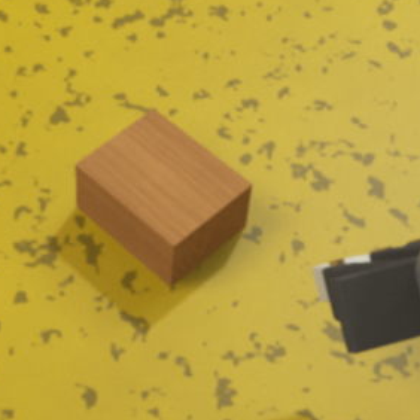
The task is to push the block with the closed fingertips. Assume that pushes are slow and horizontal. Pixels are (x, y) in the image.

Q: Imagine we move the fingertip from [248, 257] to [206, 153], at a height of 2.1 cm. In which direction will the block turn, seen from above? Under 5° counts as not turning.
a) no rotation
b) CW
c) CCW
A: c
